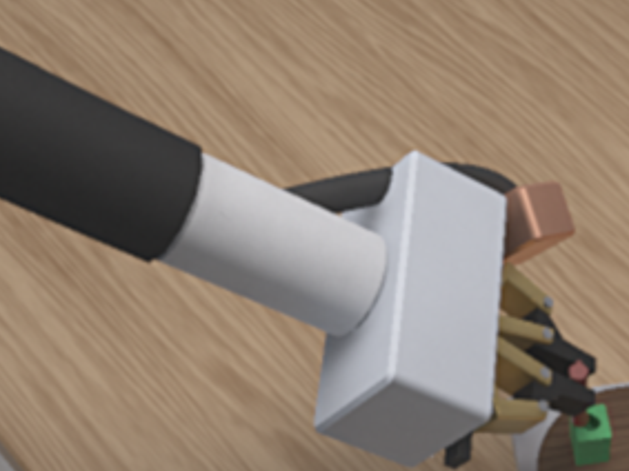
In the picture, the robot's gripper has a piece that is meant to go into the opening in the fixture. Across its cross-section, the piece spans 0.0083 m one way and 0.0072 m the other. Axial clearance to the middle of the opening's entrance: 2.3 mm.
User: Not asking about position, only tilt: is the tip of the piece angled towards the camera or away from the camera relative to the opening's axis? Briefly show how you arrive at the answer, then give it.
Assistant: Tip at (579, 419)
30 mm back along its center line: (579, 382)
If it were straight, that would be at (581, 377)
The difference has a component of 5.1 px towards the camera
At about 2.01 px/mm, that's 5.1 / 2.01 = 2.5 mm
Its top leans asin(2.5 / 30) = 5° that way, so its tip points away from the camera
=> away
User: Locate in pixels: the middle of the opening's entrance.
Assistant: (590, 422)
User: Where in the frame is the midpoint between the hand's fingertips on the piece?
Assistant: (585, 387)
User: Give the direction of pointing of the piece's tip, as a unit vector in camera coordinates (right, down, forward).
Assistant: [0.00, 0.47, 0.88]
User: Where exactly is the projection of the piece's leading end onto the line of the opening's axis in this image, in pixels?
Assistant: (591, 419)
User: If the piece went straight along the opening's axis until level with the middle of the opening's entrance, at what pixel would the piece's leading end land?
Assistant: (579, 422)
